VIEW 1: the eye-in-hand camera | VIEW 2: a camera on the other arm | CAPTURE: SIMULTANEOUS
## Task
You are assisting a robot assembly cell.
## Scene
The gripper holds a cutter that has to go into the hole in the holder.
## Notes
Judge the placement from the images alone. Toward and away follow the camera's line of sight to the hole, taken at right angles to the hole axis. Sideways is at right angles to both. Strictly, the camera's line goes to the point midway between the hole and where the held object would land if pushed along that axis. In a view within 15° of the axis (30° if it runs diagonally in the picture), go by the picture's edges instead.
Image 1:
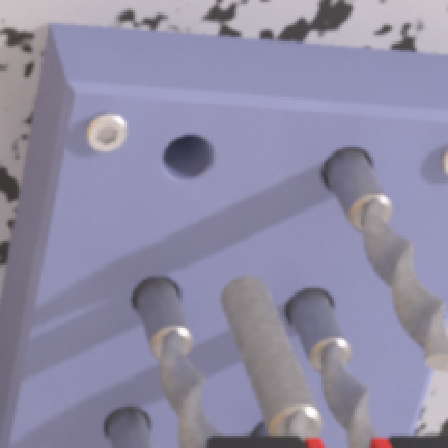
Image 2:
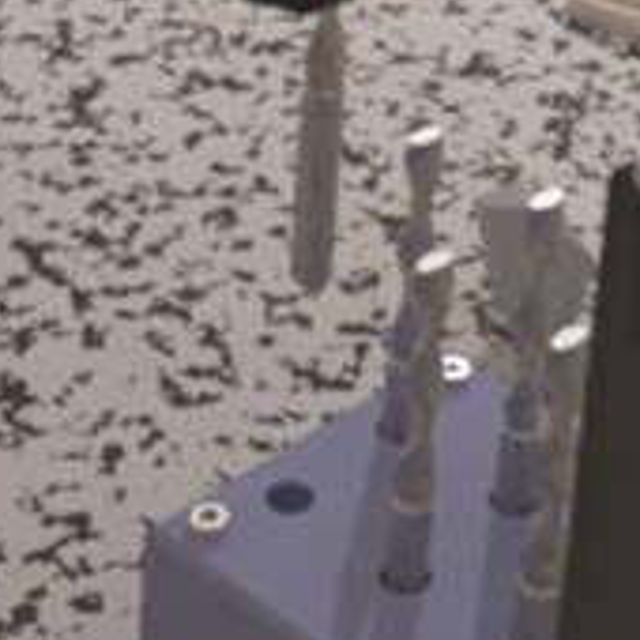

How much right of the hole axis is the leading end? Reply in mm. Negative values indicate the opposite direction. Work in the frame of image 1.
+0.2
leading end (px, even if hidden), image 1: (243, 294)
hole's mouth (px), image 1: (187, 158)
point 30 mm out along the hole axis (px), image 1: (236, 282)
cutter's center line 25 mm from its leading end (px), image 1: (294, 423)
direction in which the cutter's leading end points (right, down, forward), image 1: [0.00, -0.55, 0.83]
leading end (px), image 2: (310, 277)
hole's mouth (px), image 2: (289, 497)
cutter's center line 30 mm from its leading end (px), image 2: (325, 53)
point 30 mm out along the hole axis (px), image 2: (303, 291)
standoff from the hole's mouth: 31.8 mm
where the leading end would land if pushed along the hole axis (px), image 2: (295, 497)
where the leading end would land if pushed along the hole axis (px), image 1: (191, 161)
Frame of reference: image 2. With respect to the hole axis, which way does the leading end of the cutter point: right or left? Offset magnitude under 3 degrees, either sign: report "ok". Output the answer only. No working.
ok
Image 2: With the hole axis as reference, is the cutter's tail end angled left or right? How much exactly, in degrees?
0 degrees
